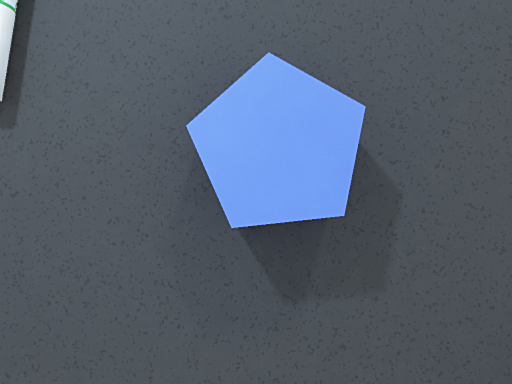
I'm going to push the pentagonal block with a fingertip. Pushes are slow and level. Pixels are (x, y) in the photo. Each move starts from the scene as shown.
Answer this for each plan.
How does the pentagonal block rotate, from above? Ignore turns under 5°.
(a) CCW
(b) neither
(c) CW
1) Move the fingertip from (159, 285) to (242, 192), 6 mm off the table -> b
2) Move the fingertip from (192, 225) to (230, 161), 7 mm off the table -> c
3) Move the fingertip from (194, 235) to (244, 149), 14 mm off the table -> c
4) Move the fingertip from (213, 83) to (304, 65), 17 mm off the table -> c
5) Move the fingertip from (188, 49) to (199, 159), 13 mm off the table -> a
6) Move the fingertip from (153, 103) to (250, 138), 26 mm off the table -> b
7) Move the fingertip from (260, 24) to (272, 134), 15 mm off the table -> b
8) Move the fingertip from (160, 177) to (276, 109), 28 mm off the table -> c
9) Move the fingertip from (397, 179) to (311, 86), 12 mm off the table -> a
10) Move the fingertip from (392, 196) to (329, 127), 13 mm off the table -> a
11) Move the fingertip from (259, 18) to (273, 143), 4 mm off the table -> b
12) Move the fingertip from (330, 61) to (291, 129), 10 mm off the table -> b
